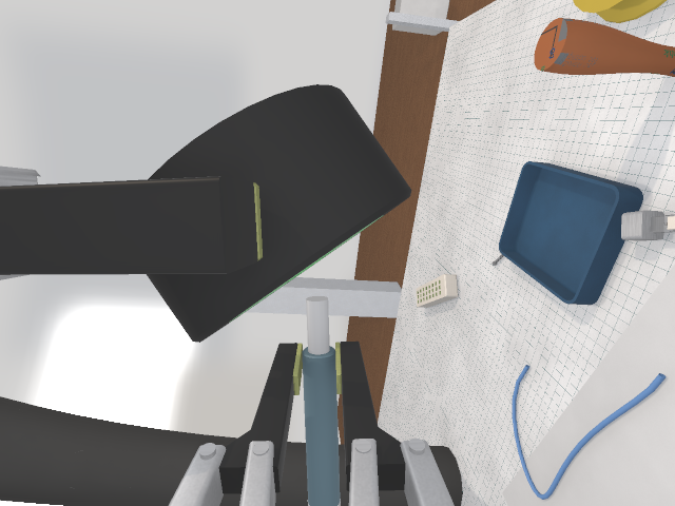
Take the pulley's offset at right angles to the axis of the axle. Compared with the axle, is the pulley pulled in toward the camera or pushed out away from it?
Pulled in
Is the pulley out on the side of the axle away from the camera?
No
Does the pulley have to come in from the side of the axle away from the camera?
No
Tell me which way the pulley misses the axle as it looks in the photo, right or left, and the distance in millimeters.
Left, 2.1 millimeters
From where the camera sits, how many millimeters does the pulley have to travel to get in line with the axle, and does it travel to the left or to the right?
2.1 mm, to the right
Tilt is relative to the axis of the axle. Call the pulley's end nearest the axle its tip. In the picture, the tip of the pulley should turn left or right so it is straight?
left
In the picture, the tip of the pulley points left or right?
right
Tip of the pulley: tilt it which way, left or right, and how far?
33° to the left
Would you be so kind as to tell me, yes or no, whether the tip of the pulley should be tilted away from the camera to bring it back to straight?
Yes
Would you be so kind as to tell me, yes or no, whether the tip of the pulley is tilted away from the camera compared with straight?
No
